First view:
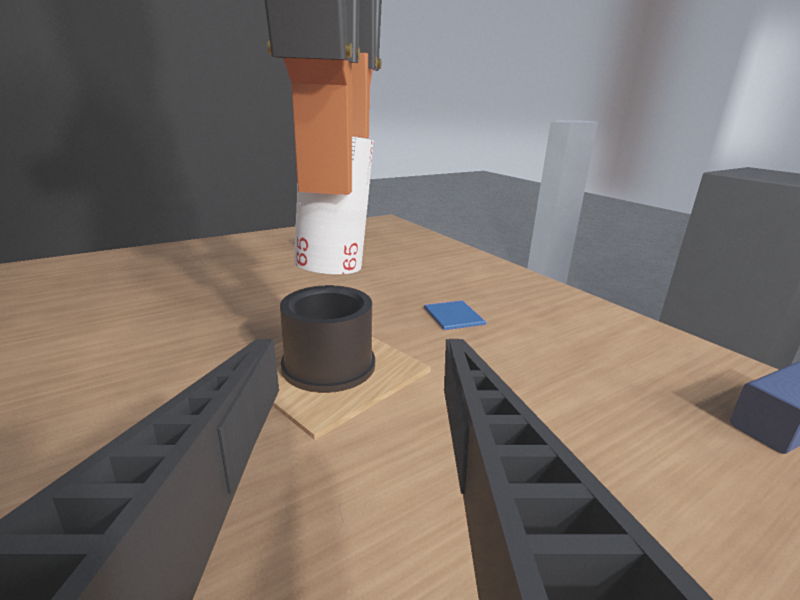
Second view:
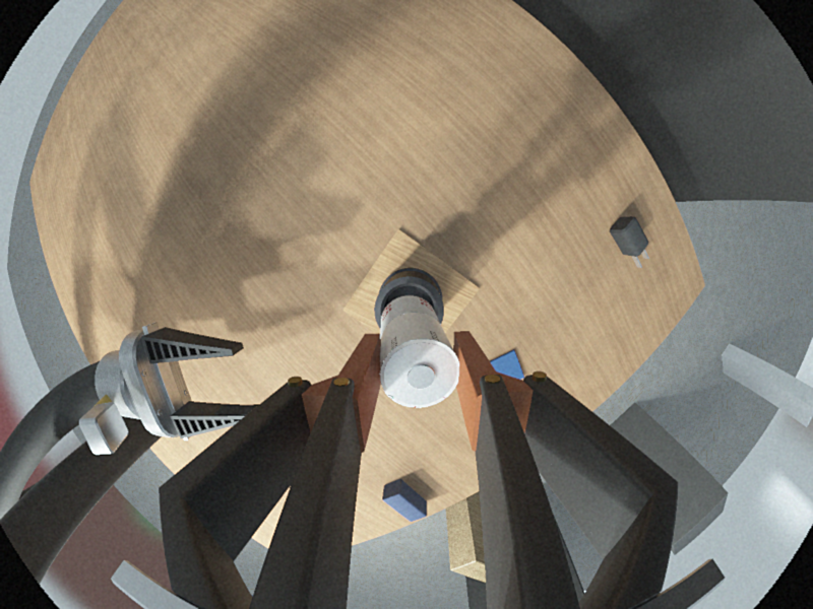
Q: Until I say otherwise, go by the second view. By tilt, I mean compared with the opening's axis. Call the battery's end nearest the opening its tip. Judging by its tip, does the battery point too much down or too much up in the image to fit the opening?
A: up

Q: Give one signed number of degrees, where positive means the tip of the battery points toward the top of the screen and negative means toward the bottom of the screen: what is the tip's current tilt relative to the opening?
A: 4

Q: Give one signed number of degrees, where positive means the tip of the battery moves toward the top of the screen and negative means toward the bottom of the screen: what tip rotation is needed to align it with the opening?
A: -4

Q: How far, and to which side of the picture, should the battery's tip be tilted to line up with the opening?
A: 6° to the right

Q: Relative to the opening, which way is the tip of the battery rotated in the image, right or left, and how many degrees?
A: Left, 6 degrees

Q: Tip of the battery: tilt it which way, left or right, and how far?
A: 6° to the right

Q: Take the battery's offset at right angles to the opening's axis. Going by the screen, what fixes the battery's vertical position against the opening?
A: Bring it higher
